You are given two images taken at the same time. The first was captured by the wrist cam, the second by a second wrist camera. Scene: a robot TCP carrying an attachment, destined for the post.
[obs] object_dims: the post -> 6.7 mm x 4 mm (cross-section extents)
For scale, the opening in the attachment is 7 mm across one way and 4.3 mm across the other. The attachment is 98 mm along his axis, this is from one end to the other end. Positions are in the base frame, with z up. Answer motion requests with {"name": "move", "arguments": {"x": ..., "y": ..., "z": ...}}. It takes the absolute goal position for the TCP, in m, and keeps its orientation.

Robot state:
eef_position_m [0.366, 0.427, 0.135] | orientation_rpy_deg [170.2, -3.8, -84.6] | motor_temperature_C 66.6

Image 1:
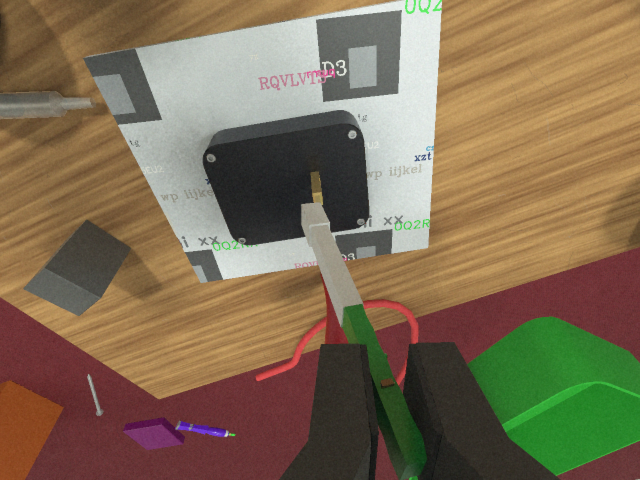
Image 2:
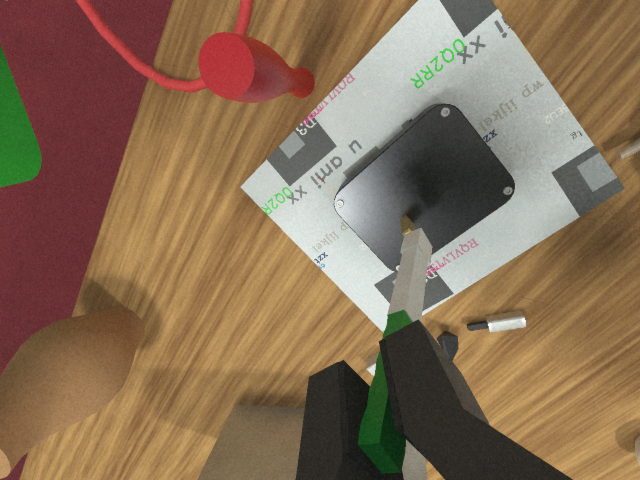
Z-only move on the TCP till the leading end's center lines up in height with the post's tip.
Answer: {"name": "move", "arguments": {"x": 0.366, "y": 0.427, "z": 0.124}}
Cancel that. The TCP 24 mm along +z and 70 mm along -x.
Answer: {"name": "move", "arguments": {"x": 0.296, "y": 0.427, "z": 0.159}}
